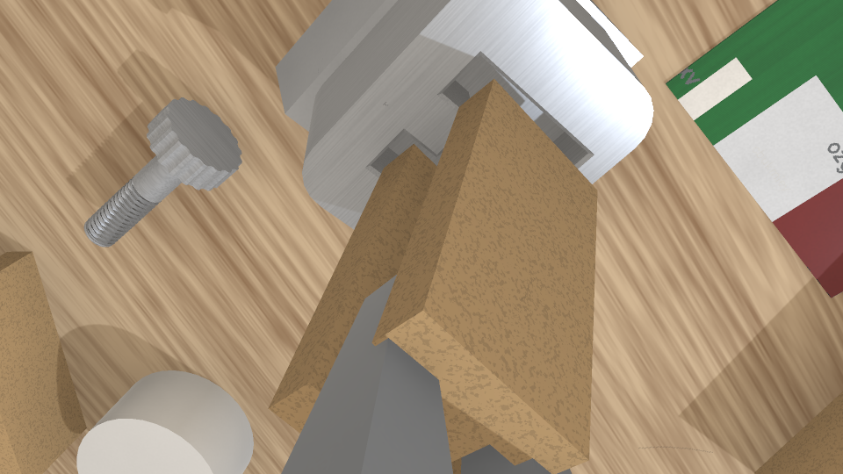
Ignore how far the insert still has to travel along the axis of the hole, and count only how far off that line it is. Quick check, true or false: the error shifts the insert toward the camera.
False
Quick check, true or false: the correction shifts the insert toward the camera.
True
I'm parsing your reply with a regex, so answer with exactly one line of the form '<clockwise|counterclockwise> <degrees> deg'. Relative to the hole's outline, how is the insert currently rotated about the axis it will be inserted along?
clockwise 2 deg
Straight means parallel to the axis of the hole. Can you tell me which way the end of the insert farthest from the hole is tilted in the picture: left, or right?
Left
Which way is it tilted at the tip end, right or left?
right
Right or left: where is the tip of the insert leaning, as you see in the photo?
right
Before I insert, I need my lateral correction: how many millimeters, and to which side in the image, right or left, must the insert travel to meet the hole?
1.1 mm, left
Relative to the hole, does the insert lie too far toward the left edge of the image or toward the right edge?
It lies too far toward the right edge.
